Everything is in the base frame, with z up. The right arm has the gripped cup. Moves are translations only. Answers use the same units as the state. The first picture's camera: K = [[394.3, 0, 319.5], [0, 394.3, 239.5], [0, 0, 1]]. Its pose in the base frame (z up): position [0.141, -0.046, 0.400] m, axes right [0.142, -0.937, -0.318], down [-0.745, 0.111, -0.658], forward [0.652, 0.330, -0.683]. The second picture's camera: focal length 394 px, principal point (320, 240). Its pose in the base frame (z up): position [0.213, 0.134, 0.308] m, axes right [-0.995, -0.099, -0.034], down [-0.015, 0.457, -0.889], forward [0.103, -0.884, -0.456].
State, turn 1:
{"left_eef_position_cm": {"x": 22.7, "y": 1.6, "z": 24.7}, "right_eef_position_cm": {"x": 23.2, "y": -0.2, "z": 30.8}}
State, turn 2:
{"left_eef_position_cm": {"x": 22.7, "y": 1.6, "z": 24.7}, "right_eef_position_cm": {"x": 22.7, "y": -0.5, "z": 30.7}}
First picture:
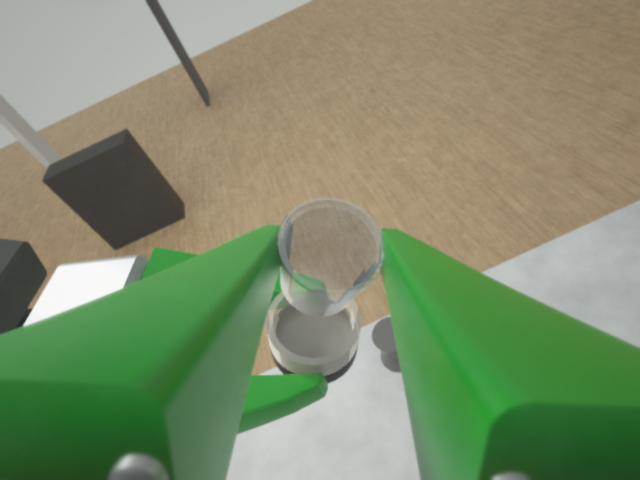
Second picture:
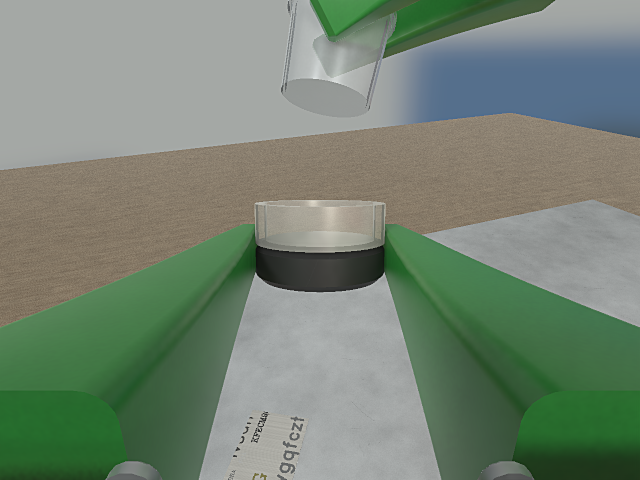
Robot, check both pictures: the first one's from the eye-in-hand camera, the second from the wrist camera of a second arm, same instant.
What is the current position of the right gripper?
{"x": 22.7, "y": -0.5, "z": 30.7}

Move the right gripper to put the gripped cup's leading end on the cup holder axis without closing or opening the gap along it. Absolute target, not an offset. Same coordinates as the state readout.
{"x": 22.8, "y": -0.3, "z": 30.8}

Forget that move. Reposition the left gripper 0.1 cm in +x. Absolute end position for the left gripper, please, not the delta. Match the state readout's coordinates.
{"x": 22.8, "y": 1.6, "z": 24.7}
